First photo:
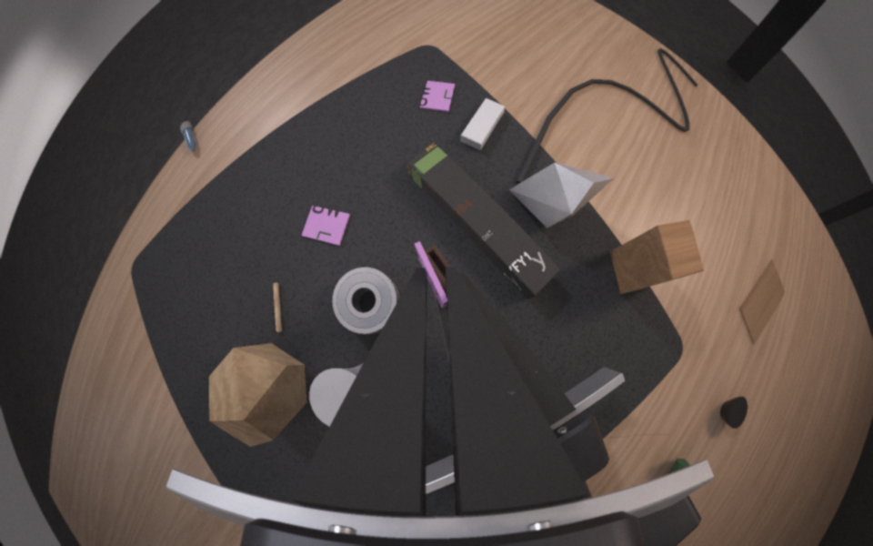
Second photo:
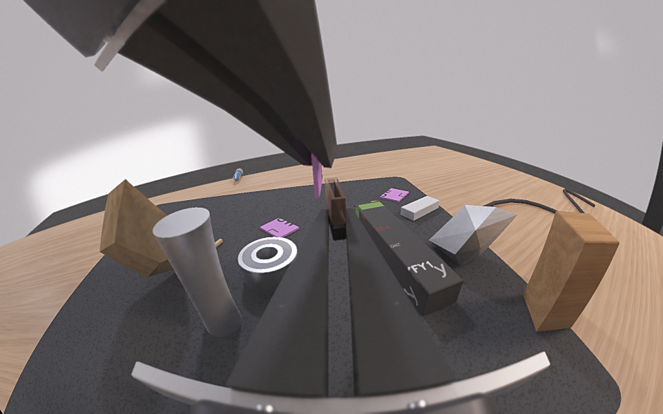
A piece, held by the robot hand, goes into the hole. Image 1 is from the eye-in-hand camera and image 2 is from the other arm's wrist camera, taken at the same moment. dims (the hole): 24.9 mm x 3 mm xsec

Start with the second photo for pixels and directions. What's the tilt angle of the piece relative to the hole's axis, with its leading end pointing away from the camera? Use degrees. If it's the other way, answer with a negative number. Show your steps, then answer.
If it were straight, the piece would be seen about 68° from end-on
It's seen about 68° from end-on
Its tail end leans 68 - 68 = 0°
So: 0

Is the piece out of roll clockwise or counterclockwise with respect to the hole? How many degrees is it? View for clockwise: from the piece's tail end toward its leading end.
Clockwise, 9°

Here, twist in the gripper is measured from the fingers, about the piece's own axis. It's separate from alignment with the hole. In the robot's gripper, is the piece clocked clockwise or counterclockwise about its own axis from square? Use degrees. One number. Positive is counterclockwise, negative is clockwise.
25
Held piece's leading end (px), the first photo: x=432, y=283
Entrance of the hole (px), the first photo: x=446, y=273
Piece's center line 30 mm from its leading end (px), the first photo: x=431, y=272
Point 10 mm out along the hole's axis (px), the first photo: x=446, y=270
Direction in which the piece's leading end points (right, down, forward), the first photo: [-0.02, 0.17, 0.99]
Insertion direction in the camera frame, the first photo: [-0.02, 0.17, 0.98]
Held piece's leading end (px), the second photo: x=319, y=188
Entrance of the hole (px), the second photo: x=334, y=187
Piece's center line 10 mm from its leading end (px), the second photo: x=317, y=169
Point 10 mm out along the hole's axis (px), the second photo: x=333, y=168
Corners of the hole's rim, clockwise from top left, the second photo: x=328, y=179, x=333, y=178, x=340, y=196, x=334, y=197
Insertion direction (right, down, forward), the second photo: [0.04, 0.90, 0.44]
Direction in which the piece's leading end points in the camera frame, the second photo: [0.04, 0.90, 0.44]
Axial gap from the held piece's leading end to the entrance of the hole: 0.2 mm
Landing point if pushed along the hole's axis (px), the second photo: x=319, y=188
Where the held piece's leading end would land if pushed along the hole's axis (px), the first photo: x=432, y=283

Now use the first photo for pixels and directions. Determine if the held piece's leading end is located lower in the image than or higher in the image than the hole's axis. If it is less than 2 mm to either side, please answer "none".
Lower
